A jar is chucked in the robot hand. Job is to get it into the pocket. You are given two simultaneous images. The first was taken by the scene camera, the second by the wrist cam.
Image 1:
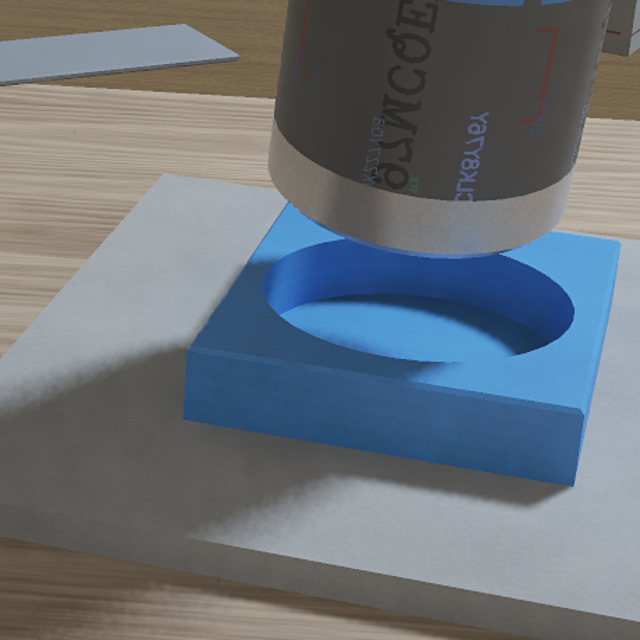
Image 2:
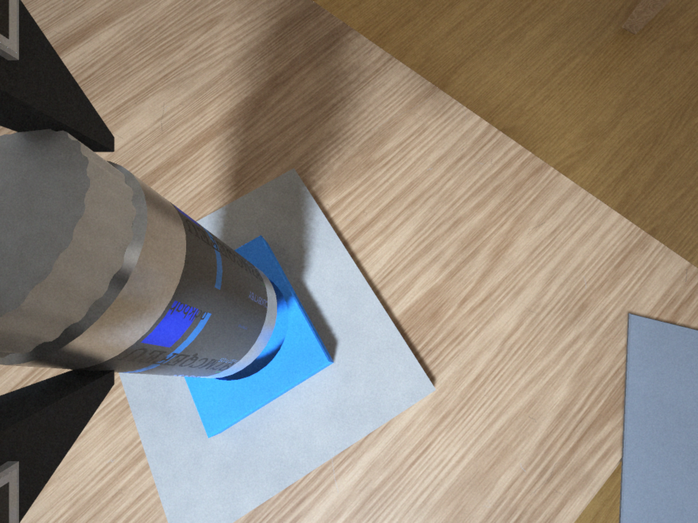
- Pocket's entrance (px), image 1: (417, 294)
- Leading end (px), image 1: (414, 188)
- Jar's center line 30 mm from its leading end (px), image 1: (441, 37)
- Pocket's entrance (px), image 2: (234, 322)
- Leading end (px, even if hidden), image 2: (224, 316)
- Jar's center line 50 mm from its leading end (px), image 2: (143, 286)
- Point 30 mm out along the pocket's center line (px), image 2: (207, 313)
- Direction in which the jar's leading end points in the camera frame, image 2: [0.20, 0.36, 0.91]
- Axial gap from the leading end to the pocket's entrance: 20.2 mm
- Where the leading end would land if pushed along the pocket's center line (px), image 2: (240, 322)
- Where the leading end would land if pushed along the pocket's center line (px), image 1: (404, 289)

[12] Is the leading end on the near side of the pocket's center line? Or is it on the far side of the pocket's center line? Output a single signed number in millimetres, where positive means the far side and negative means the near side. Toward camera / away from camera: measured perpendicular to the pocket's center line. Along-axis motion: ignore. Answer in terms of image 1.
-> 2.1

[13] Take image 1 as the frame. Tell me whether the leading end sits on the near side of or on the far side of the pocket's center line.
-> Far side

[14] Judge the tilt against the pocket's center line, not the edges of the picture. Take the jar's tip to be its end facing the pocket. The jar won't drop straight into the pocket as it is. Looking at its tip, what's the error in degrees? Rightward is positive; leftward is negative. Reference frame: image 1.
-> -4°

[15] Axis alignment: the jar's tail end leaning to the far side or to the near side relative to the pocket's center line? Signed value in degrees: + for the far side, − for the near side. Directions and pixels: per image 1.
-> -7

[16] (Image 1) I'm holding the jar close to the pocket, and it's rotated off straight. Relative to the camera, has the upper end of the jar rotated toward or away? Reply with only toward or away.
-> toward
